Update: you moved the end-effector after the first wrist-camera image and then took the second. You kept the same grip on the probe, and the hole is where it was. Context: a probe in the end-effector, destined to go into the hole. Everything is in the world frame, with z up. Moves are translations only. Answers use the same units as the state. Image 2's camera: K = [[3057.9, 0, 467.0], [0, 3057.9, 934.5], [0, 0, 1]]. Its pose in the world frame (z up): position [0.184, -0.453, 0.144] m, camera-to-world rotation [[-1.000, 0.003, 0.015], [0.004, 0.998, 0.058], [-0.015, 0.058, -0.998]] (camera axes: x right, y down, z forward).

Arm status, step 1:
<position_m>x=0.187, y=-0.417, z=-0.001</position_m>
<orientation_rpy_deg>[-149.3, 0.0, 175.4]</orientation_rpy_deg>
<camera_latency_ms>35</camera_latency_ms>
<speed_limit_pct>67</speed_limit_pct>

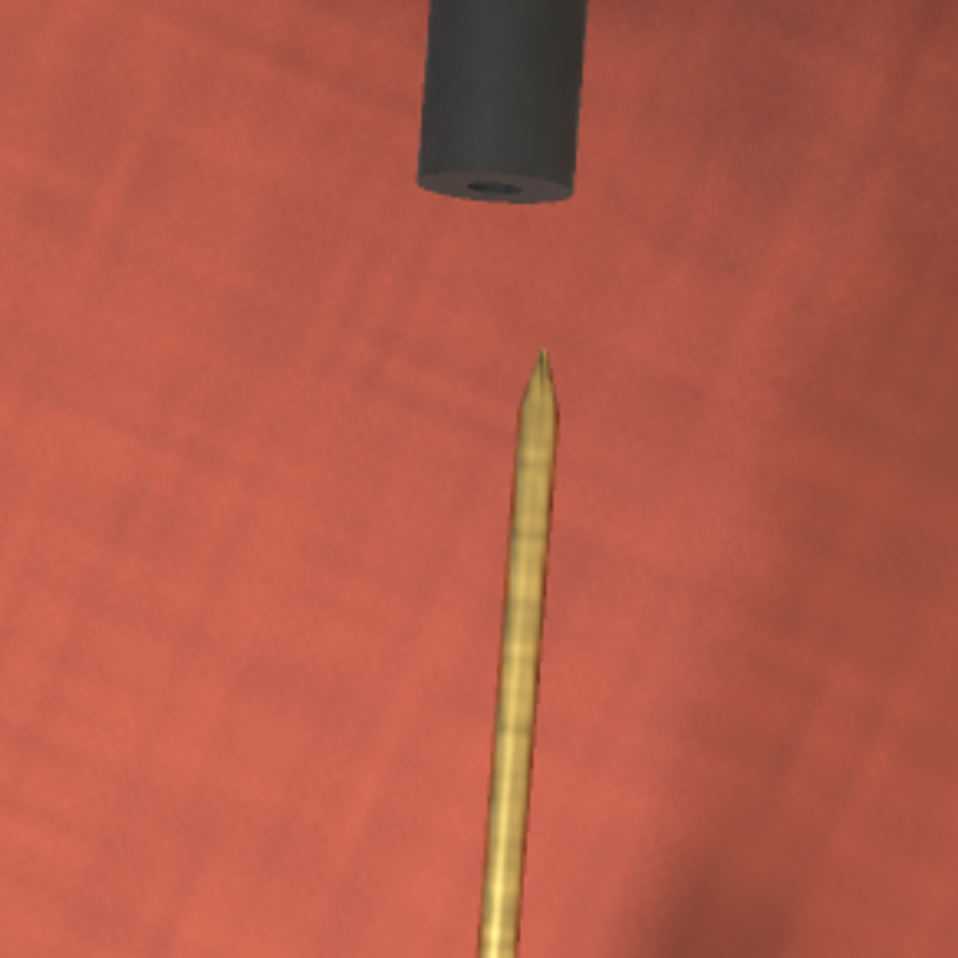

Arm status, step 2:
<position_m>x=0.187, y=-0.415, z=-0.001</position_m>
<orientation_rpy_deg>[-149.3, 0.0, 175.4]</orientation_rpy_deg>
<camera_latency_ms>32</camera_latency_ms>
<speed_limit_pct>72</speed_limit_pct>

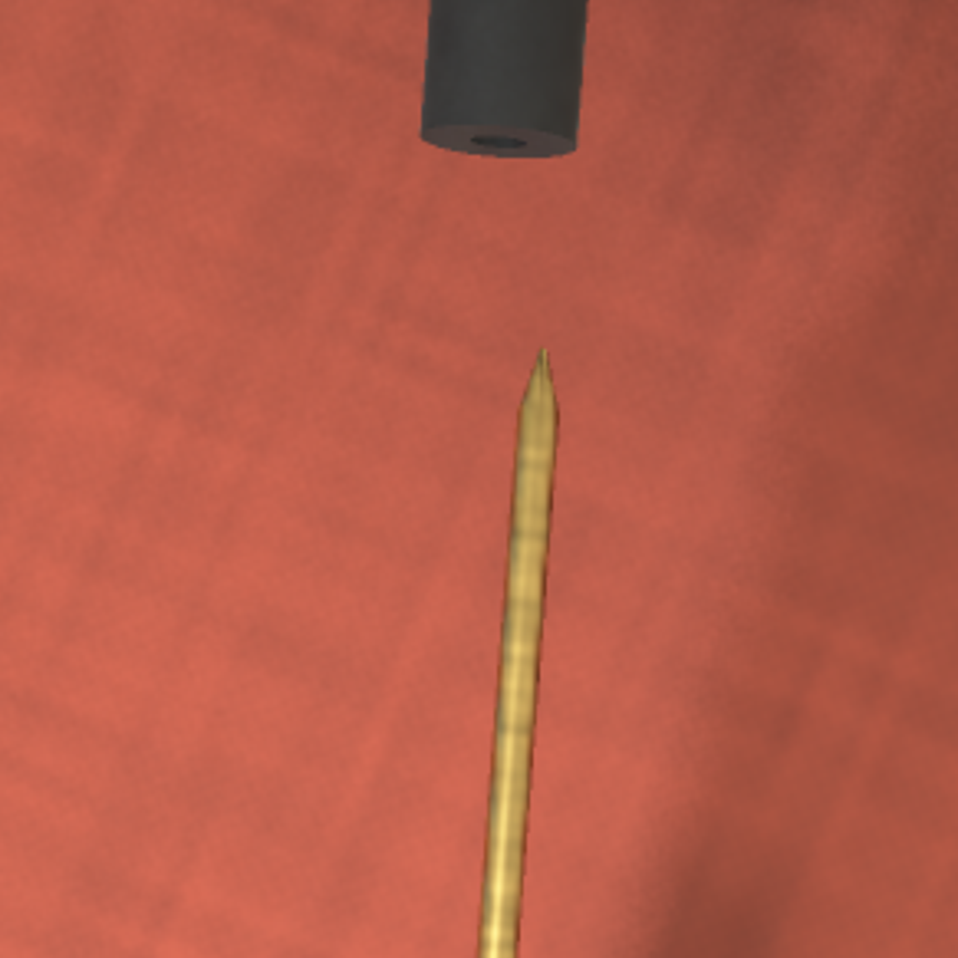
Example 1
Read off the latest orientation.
[-149.3, 0.0, 175.4]
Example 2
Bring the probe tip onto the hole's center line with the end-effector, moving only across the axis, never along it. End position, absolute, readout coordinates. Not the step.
x=0.190, y=-0.415, z=0.003
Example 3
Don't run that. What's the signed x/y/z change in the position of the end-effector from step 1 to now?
x=0.000, y=0.002, z=0.000
